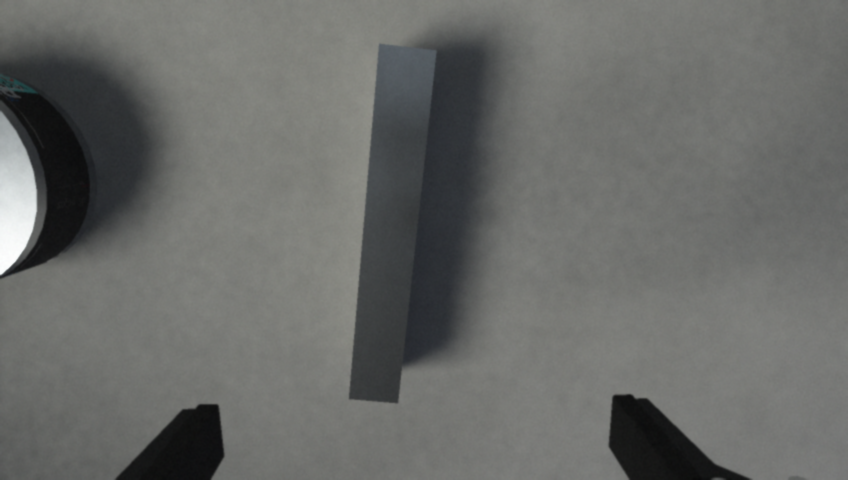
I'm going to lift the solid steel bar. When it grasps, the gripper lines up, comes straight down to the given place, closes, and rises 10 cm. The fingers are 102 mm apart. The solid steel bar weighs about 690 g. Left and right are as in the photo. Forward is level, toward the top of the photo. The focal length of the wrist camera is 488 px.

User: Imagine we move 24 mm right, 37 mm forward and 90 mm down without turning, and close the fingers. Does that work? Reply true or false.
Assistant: true

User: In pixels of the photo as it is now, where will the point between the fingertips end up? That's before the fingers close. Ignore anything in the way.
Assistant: [470, 226]

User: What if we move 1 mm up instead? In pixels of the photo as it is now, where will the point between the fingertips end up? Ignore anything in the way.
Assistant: [417, 427]

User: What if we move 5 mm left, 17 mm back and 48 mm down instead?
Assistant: [402, 389]

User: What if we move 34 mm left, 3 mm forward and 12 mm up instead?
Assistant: [274, 446]

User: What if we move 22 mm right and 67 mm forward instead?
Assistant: [511, 169]

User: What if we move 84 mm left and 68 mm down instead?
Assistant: [203, 327]
